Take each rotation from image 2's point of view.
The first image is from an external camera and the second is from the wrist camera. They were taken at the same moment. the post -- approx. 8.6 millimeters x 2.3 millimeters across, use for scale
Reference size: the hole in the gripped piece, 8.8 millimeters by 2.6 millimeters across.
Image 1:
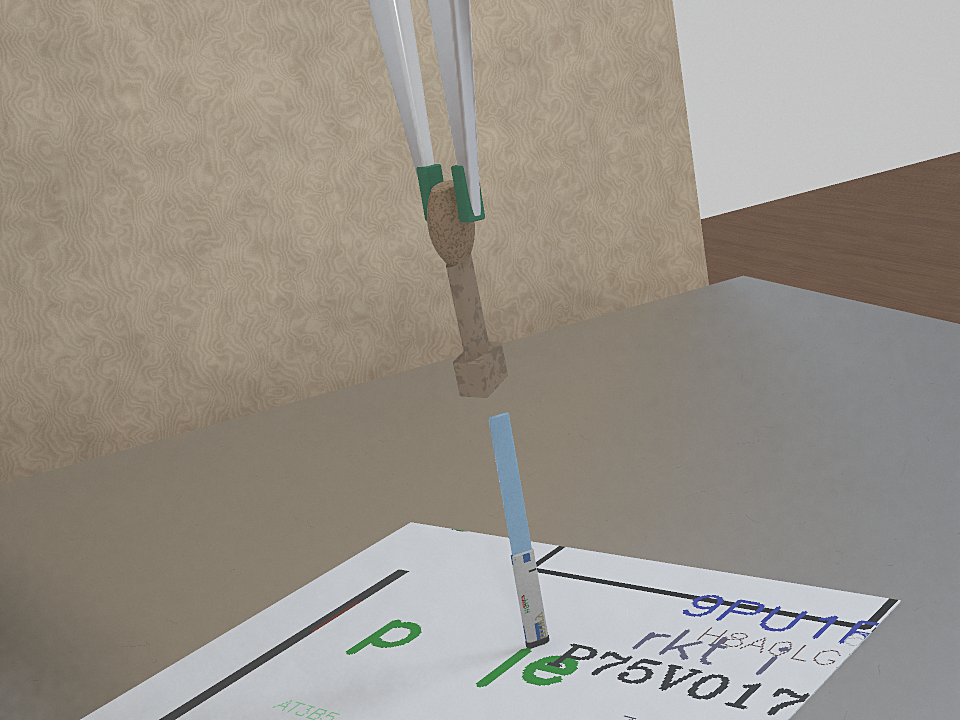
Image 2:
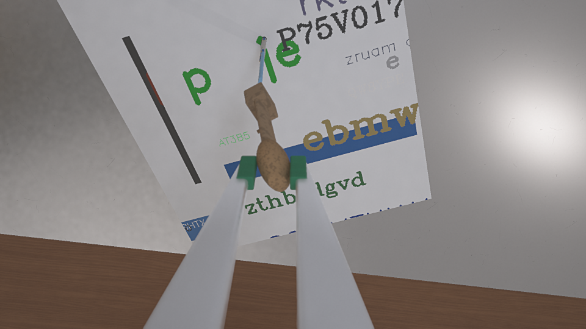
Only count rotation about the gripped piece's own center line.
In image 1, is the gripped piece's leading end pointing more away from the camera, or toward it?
Away
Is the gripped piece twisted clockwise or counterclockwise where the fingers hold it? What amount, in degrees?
Counterclockwise, 26.2 deg
